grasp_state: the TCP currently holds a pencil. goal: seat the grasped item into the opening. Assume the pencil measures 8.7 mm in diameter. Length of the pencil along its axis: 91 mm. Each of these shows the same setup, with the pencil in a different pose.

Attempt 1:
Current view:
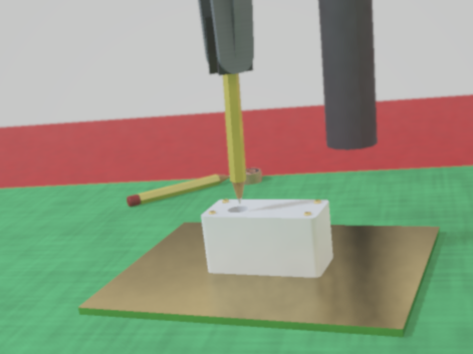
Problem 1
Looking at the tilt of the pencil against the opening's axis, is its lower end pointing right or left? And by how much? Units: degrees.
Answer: 2° left
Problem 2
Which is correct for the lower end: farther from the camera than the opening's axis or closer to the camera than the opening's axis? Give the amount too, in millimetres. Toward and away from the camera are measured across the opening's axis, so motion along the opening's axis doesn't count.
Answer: 5.8 mm closer
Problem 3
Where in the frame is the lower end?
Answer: (239, 203)
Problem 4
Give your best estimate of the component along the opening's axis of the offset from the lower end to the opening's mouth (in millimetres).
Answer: 4.8

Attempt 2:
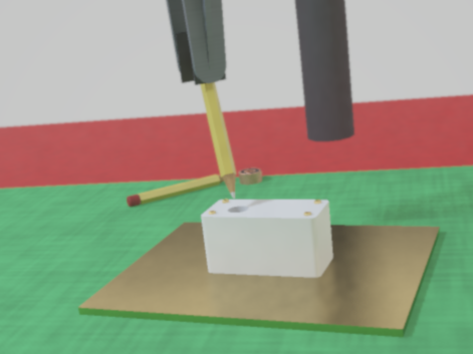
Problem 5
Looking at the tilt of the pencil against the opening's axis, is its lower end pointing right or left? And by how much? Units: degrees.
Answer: 6° right
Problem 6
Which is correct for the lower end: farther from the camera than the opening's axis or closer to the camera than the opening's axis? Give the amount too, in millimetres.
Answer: 0.6 mm farther
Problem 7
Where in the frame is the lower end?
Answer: (234, 198)
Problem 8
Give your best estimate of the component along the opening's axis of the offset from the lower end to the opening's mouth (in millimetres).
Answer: 6.3

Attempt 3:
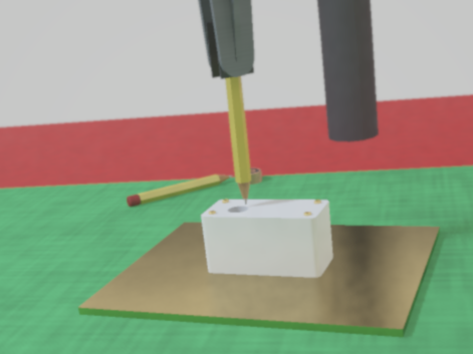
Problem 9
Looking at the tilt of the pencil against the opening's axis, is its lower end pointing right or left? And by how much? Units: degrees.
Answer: 1° left
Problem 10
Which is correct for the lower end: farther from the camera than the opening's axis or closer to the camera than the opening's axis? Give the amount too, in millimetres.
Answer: 2.9 mm farther
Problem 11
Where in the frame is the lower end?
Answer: (246, 204)
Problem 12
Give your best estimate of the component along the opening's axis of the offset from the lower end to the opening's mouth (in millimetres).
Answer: 1.5

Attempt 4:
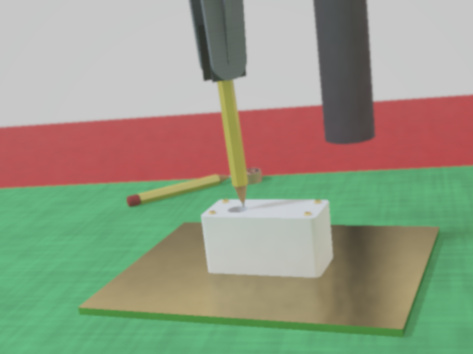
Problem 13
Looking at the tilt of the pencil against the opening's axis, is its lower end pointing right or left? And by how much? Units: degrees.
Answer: 2° right
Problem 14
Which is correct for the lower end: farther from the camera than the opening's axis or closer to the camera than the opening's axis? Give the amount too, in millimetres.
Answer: 1.2 mm closer
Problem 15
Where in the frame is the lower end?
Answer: (243, 207)
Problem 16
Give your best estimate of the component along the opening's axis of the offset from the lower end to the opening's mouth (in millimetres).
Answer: 1.2

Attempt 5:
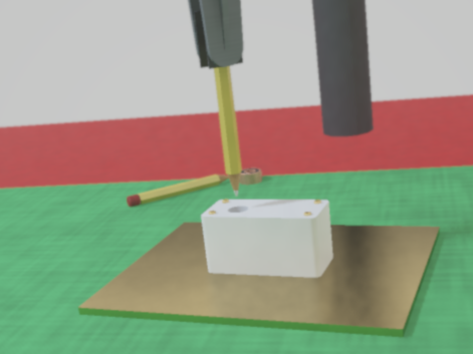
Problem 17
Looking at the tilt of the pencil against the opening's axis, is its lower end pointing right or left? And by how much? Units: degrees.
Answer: 0°
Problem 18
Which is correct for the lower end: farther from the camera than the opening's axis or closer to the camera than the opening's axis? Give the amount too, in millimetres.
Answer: 0.0 mm
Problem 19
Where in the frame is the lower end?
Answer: (236, 195)
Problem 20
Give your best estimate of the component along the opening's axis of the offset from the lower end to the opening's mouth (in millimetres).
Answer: 7.8

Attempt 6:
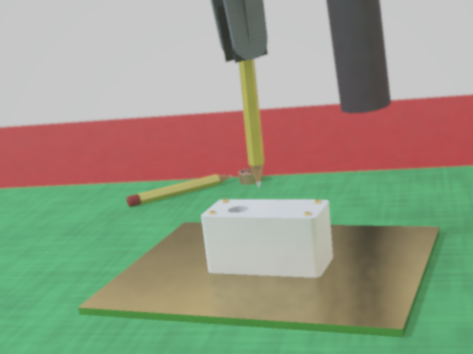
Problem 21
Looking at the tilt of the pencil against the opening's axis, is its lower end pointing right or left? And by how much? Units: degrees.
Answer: 0°
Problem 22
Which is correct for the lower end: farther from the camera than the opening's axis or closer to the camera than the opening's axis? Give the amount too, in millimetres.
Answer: 7.2 mm farther
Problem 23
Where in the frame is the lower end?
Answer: (258, 186)
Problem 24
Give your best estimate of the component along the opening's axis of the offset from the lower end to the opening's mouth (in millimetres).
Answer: 9.6

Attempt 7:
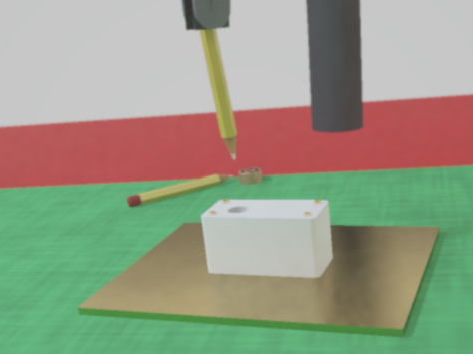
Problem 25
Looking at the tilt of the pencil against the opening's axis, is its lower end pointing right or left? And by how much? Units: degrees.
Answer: 5° right
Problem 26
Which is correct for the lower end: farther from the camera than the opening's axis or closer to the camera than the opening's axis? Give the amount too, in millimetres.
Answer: 4.2 mm farther
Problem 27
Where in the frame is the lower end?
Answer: (234, 159)
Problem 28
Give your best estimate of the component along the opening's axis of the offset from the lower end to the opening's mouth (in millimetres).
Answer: 27.5

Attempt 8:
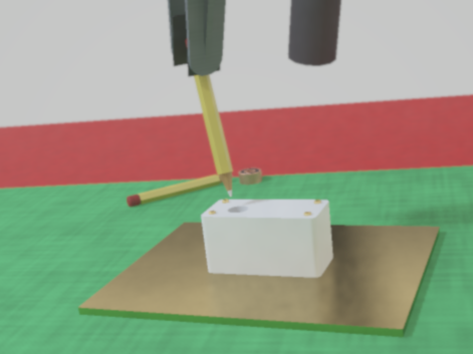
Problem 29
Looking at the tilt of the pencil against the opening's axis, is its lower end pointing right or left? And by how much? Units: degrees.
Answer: 7° right
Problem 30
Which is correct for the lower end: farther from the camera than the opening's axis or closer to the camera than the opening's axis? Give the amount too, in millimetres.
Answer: 6.1 mm farther
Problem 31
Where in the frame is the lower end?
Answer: (230, 196)
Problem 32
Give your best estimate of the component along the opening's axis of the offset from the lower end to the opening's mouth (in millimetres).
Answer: 6.1
